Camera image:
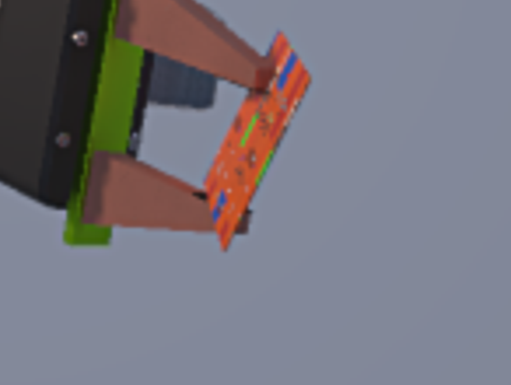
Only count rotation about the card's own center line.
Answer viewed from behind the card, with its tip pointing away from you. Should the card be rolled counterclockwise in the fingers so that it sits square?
no

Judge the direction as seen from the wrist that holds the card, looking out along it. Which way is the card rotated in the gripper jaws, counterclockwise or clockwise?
counterclockwise

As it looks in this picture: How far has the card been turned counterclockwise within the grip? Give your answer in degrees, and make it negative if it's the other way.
-16

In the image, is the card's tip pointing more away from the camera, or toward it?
toward
